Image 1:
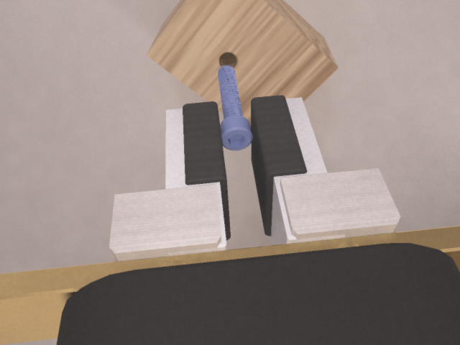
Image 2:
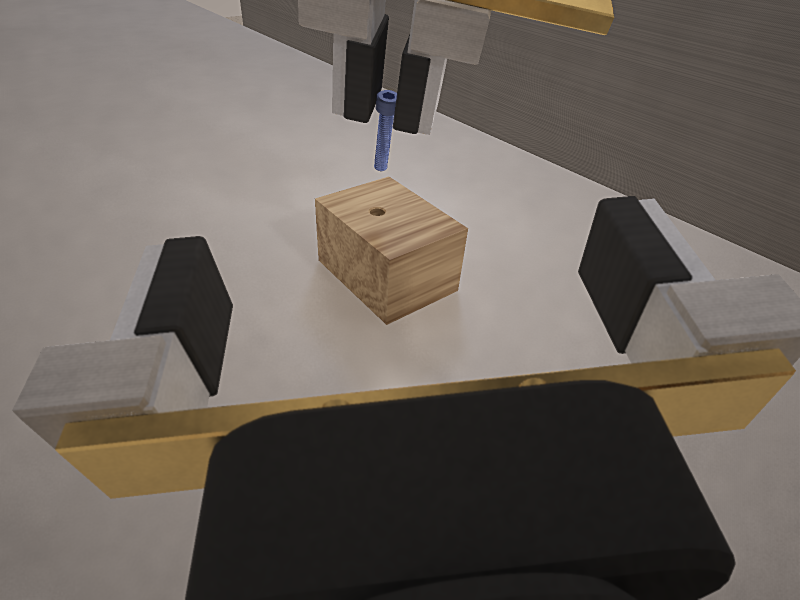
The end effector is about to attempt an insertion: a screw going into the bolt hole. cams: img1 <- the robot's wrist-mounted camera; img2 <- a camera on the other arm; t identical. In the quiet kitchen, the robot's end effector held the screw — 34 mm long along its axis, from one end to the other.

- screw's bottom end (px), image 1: (226, 72)
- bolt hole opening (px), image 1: (227, 61)
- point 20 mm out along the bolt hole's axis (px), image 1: (226, 83)
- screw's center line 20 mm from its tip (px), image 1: (232, 109)
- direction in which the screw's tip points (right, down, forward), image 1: [-0.10, -0.72, 0.68]
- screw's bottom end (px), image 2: (380, 167)
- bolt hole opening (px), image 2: (377, 211)
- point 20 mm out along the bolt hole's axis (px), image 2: (378, 170)
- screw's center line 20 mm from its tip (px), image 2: (385, 128)
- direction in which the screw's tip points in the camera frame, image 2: [-0.12, 0.59, 0.80]
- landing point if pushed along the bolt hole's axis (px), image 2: (379, 207)
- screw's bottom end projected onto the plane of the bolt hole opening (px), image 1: (227, 52)

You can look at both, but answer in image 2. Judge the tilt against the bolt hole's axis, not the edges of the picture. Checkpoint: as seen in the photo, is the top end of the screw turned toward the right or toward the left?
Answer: right

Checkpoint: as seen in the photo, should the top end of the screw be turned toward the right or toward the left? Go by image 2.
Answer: left

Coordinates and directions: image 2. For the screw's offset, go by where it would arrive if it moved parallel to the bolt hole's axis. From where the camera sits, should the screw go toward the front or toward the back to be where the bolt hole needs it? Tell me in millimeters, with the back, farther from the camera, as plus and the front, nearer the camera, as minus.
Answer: -3.8 mm

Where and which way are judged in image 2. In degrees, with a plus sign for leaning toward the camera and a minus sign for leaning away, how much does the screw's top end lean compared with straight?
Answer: +13.2°

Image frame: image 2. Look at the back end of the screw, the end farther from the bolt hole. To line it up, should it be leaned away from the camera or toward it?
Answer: Away

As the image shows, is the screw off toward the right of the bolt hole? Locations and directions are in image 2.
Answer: Yes
